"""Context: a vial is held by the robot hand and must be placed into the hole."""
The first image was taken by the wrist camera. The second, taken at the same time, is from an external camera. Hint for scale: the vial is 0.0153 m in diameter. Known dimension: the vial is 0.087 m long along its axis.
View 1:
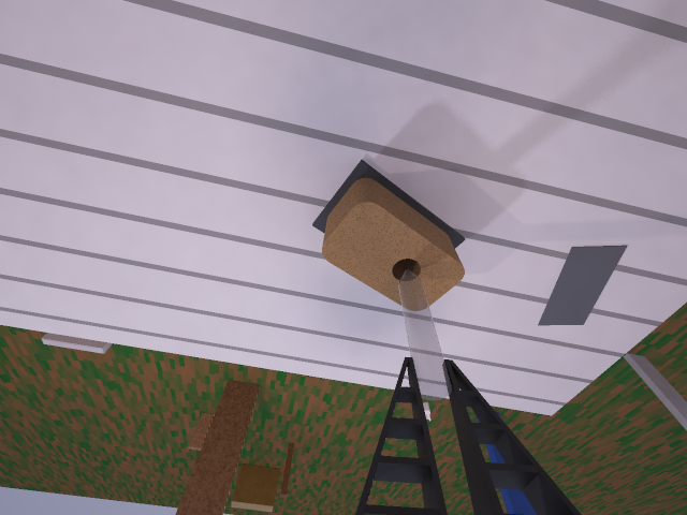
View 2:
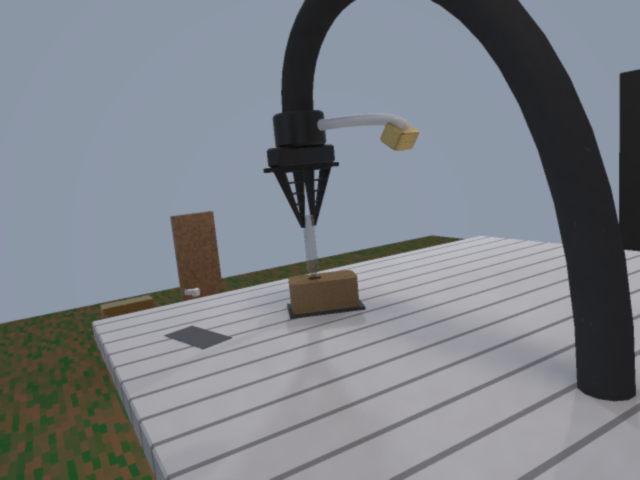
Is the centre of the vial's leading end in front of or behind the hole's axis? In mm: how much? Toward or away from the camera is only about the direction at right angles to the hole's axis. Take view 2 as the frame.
0 mm
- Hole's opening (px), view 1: (406, 270)
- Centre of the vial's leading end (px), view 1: (407, 271)
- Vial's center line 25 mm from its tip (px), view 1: (413, 296)
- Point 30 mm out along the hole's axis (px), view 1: (413, 300)
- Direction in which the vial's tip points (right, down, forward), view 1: [0.04, -0.57, 0.82]
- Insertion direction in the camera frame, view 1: [0.04, -0.57, 0.82]
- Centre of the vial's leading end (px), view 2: (313, 277)
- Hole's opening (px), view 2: (314, 278)
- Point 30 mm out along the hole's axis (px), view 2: (312, 256)
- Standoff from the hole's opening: 0 mm
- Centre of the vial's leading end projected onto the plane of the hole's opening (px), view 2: (313, 278)
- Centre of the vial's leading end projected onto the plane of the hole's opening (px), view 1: (407, 271)
